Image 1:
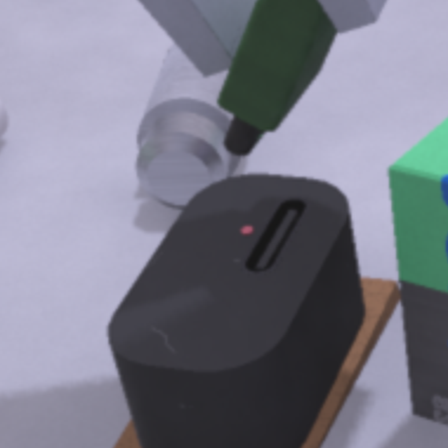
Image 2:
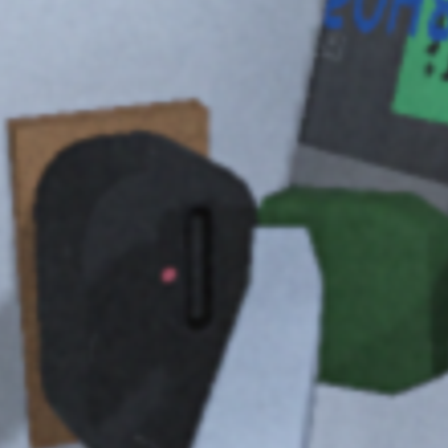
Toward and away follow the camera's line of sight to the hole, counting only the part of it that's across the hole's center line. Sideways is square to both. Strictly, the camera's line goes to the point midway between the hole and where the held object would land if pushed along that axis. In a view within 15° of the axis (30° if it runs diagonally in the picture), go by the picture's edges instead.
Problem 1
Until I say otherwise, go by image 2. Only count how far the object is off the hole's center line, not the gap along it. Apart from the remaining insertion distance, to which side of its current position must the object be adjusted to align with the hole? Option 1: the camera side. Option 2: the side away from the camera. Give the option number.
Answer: 2

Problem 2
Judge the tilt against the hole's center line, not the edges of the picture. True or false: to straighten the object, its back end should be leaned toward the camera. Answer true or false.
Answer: true

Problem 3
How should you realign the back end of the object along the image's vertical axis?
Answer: Tilt it down

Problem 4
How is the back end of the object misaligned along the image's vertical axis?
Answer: Tilted up

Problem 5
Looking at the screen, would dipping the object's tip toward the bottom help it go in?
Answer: No

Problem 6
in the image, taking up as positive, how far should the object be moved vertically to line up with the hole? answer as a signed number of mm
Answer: -2.3 mm

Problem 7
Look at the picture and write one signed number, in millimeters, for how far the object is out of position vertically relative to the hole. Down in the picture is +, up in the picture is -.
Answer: -2.3 mm
